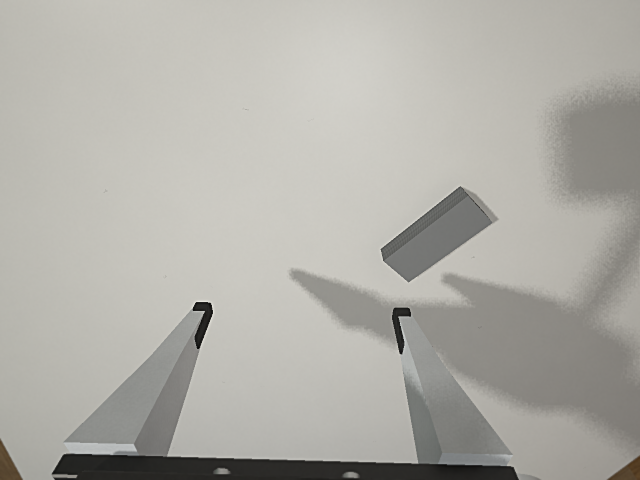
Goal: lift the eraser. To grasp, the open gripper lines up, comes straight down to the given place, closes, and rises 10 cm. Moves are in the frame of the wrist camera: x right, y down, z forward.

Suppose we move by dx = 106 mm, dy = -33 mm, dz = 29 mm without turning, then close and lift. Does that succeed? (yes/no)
no

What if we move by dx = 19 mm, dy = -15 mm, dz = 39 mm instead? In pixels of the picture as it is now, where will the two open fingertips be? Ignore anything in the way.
(267, 267) and (411, 271)

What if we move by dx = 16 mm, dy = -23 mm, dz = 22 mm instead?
(256, 254) and (414, 258)

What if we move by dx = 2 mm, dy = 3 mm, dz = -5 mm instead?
(212, 316) and (398, 321)

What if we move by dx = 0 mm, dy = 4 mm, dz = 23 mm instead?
(226, 306) and (383, 310)

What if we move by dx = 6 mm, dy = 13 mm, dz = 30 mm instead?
(241, 321) and (392, 325)

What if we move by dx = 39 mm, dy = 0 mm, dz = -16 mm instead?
(296, 315) and (496, 320)

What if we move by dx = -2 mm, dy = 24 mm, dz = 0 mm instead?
(207, 361) and (387, 366)

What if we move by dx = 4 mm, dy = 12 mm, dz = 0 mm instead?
(222, 334) and (402, 339)
